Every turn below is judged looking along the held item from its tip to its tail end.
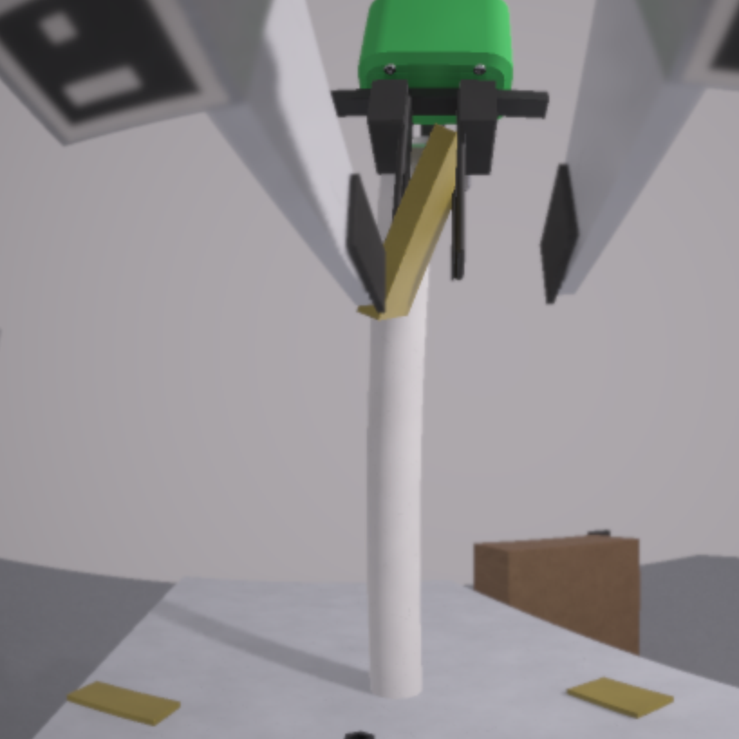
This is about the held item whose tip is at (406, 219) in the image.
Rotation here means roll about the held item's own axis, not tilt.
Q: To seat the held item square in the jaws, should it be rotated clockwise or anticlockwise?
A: anticlockwise
